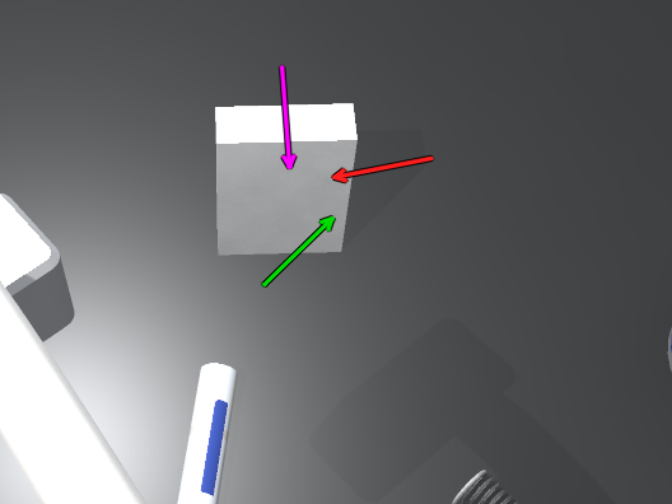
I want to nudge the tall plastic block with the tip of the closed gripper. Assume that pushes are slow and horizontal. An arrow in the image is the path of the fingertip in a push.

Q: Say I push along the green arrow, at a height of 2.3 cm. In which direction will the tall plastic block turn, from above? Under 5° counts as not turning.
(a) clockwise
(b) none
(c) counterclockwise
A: c
